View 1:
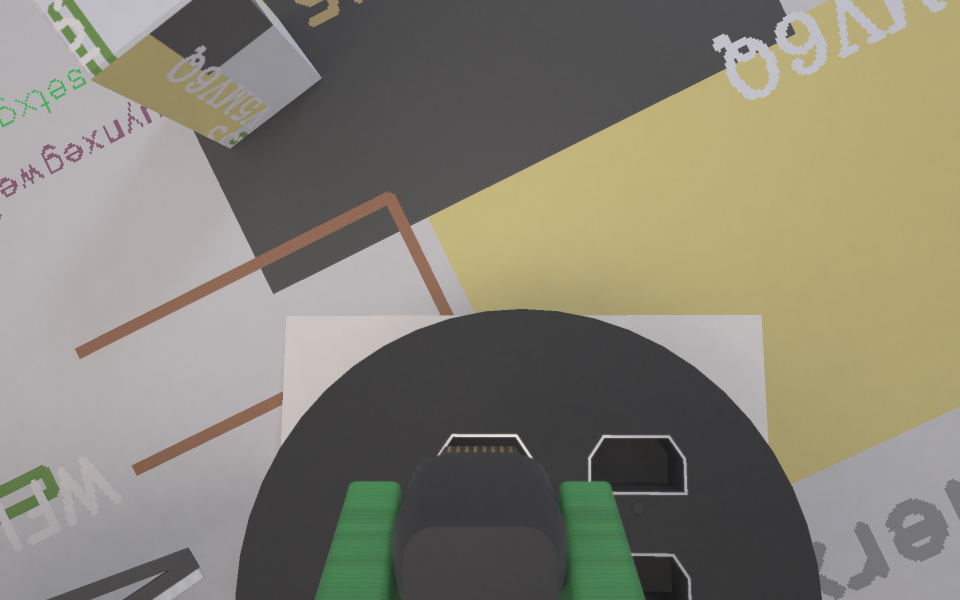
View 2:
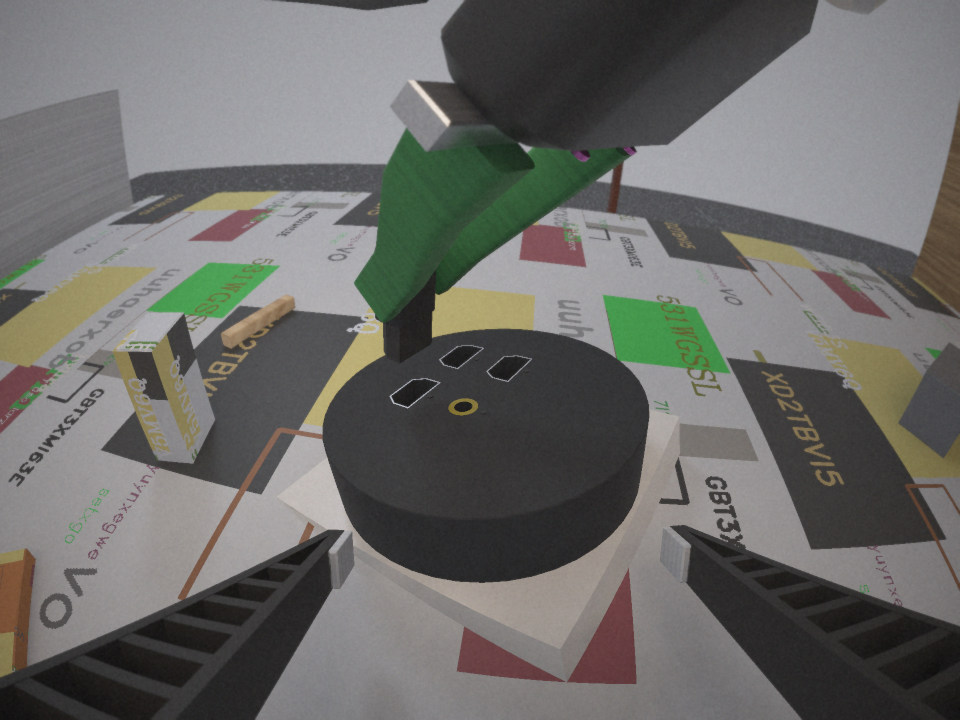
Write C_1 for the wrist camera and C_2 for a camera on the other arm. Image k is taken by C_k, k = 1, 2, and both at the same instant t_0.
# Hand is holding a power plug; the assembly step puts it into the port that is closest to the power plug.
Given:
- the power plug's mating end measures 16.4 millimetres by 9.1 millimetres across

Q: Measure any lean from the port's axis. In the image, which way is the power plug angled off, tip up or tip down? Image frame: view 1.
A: Tip up
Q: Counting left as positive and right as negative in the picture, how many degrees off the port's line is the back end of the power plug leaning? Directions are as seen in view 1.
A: -3°
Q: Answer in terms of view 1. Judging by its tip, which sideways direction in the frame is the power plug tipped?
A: Left
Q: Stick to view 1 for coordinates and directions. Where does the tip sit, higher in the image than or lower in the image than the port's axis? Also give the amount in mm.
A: 0 mm
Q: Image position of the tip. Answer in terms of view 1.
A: (480, 473)
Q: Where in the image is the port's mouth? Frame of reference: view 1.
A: (484, 463)
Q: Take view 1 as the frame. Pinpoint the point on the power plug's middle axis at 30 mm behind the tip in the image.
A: (480, 541)
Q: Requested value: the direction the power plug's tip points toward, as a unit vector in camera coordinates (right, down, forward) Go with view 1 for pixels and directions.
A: [0.00, -0.01, 1.00]
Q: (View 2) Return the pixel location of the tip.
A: (405, 349)
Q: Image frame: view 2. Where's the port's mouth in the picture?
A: (412, 391)
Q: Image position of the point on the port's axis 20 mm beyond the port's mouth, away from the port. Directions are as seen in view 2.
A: (404, 339)
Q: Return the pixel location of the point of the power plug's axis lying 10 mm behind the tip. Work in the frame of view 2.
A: (405, 322)
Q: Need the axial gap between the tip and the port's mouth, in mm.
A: 16 mm
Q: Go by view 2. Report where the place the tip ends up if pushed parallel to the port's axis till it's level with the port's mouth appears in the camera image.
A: (412, 391)
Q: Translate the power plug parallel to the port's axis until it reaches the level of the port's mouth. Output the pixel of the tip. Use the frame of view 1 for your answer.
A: (484, 463)
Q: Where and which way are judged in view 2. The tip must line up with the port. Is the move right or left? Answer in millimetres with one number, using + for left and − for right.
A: 0
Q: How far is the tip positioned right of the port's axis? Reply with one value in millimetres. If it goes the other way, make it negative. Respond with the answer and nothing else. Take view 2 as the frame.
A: 0
